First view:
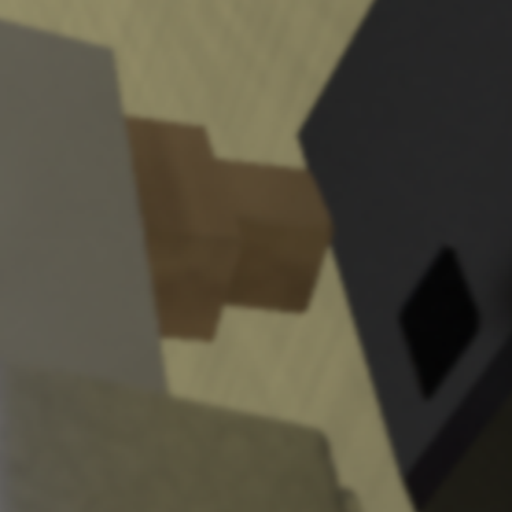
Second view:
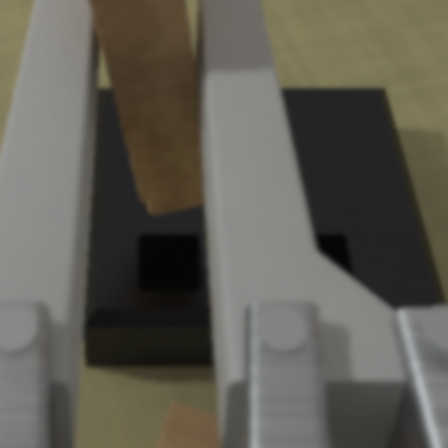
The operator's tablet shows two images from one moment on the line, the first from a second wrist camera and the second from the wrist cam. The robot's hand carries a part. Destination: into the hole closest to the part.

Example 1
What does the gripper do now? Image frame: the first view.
Tilt the part's back end 6° toward the top of the picture and 6° toward the viewer, pivoting on its leading end. Turn it 8° clockwise, as seen from its back end. Shift the part 4.3 mm toward the bottom of the picture and 3.6 mm toward the viewer. Then slide it straight in.

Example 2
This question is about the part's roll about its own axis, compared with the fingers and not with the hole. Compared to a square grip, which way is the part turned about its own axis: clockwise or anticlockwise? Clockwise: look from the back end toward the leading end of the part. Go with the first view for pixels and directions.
Anticlockwise

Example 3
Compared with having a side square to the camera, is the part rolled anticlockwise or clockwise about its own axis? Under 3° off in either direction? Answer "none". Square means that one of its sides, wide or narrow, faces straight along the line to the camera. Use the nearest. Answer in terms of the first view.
Clockwise

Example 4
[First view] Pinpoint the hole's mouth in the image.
[437, 320]

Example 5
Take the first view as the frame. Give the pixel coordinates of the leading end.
[307, 240]

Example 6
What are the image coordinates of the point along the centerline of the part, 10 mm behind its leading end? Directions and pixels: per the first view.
[200, 228]

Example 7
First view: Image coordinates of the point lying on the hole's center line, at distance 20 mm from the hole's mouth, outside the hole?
[230, 273]

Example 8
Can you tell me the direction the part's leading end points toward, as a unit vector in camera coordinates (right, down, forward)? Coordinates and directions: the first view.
[0.99, 0.13, 0.10]

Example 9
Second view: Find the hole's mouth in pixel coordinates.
[169, 260]

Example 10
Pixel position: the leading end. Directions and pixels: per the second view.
[175, 186]

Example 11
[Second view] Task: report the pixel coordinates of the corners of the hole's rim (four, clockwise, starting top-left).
[137, 233], [200, 233], [203, 289], [136, 289]

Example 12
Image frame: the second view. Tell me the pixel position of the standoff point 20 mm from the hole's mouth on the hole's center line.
[171, 181]

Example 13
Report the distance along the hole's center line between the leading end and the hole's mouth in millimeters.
11.8 mm

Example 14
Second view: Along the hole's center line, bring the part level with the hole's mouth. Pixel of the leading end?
[174, 231]

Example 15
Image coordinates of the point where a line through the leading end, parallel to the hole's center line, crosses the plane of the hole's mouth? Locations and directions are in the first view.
[425, 268]
